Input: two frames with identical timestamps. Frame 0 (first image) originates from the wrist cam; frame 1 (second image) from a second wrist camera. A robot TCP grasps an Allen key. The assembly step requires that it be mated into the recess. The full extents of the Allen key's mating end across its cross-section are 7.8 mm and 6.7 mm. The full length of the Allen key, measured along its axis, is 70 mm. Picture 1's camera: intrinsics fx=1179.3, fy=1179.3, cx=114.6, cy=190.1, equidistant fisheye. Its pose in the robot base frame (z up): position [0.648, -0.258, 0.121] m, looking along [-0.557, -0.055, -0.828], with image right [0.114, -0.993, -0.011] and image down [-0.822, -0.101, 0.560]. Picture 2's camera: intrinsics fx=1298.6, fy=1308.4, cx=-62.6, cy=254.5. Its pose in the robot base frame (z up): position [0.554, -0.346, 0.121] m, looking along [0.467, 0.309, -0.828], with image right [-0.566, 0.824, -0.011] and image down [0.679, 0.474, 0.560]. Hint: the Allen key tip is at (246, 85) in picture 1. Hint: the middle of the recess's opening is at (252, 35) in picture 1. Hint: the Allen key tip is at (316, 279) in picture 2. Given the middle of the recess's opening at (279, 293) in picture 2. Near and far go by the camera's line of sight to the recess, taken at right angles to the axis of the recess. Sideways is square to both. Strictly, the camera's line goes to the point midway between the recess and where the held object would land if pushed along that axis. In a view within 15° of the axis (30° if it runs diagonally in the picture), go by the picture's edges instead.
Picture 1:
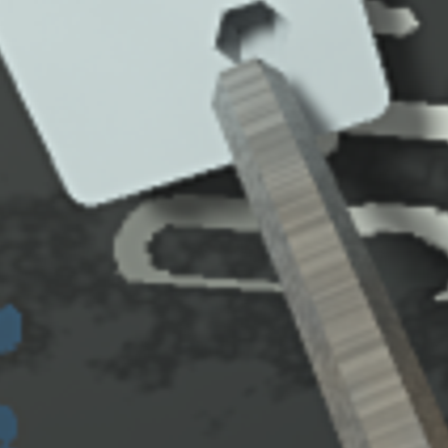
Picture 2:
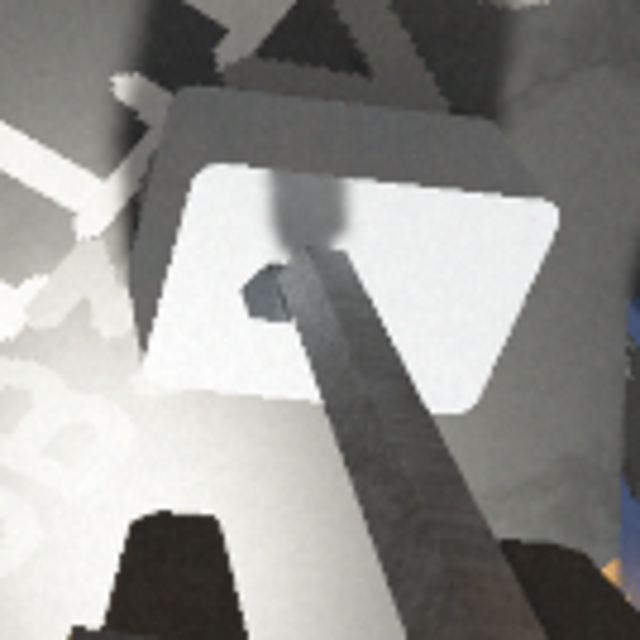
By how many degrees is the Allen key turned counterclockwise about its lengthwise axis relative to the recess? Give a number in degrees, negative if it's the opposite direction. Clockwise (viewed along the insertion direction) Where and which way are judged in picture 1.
1

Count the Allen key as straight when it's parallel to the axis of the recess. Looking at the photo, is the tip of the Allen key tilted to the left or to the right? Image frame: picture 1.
To the left.

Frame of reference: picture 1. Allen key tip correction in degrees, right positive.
9

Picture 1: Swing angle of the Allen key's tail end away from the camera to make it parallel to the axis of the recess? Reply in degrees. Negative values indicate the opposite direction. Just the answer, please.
-11

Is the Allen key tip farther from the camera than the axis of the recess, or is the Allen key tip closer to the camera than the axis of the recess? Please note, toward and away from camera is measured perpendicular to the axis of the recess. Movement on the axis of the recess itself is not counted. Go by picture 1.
Farther

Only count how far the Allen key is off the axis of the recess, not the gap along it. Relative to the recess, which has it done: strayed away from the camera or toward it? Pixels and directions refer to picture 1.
away

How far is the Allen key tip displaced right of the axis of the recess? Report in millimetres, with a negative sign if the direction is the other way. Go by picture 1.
-1.5

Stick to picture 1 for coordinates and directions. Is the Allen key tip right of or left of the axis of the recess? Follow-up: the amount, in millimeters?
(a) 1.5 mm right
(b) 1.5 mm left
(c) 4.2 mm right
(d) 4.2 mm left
b

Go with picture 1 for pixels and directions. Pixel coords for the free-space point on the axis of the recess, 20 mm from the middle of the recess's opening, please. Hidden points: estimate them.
(273, 141)

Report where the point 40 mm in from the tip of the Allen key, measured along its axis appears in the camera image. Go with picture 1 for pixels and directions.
(382, 408)

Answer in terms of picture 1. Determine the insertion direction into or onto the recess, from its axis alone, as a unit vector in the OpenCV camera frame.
[0.01, -0.56, 0.83]

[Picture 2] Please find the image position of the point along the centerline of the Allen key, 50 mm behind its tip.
(451, 589)

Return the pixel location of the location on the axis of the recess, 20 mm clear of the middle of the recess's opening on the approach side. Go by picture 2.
(327, 430)

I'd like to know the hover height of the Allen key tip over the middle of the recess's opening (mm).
2.6 mm

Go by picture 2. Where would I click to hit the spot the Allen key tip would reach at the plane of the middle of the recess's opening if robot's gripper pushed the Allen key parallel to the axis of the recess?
(310, 264)

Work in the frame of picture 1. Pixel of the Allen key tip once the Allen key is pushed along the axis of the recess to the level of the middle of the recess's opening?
(244, 73)

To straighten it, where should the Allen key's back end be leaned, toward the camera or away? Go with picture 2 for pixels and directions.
It should be leaned away from the camera.
